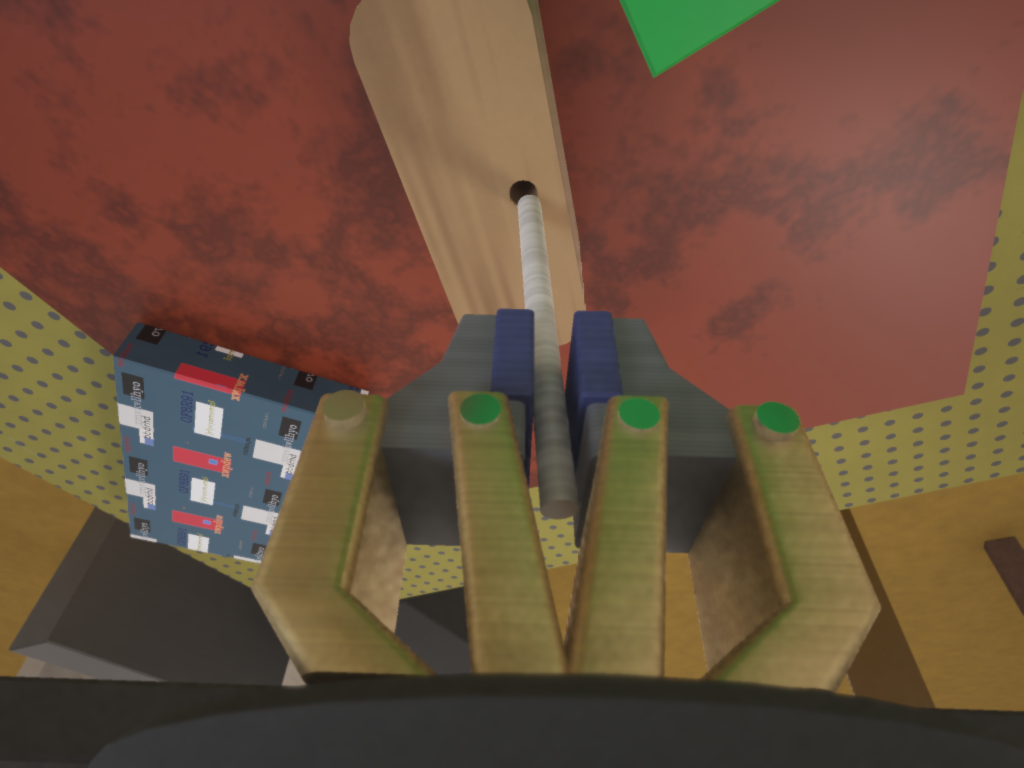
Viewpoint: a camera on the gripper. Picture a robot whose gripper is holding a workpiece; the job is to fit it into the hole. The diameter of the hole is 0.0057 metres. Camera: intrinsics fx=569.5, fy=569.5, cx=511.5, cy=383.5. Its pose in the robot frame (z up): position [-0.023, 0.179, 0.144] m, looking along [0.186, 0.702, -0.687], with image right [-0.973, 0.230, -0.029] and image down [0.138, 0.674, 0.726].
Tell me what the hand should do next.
Swing the workpiece's rear end 4° left, pivoting on its tip. Move the workpiece 1.3 mm left and 2.0 mm towards the camera. Then slide it straight in.
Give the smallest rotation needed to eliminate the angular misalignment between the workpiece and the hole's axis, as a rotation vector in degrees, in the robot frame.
[2, 3, 0]
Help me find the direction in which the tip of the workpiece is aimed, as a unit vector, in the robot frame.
[0.05, -0.04, -1.00]
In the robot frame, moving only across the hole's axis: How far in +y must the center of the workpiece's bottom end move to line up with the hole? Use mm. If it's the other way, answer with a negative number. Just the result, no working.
-2.2
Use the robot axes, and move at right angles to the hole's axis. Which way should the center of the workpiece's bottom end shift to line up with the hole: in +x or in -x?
+x
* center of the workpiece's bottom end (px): [529, 205]
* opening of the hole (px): [523, 193]
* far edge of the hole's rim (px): [523, 206]
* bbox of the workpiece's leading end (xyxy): [517, 194, 540, 215]
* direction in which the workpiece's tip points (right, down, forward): [-0.03, -0.74, 0.67]
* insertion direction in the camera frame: [0.03, -0.73, 0.69]
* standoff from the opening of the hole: 1.2 mm
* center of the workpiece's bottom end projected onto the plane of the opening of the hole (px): [529, 202]
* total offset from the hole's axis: 2.3 mm
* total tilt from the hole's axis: 4°
